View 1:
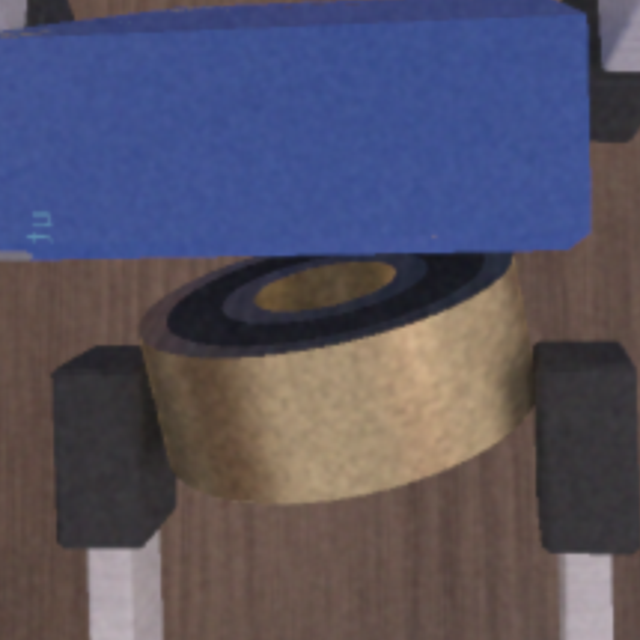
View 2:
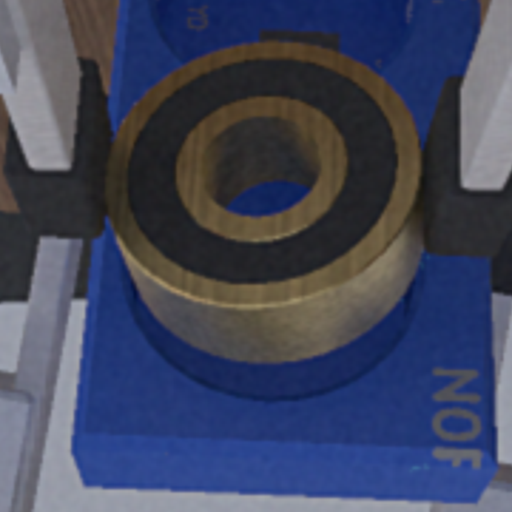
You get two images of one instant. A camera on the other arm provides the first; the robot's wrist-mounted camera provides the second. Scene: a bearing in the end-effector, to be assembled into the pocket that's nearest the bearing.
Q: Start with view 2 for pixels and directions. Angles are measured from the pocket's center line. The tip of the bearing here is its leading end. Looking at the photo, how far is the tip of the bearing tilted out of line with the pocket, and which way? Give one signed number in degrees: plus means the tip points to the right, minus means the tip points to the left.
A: 9°
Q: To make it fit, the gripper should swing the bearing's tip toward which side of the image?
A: Left
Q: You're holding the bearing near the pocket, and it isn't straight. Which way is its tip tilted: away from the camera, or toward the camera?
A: toward
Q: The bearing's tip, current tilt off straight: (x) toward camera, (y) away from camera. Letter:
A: x
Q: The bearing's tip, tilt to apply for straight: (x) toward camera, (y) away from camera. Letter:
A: y
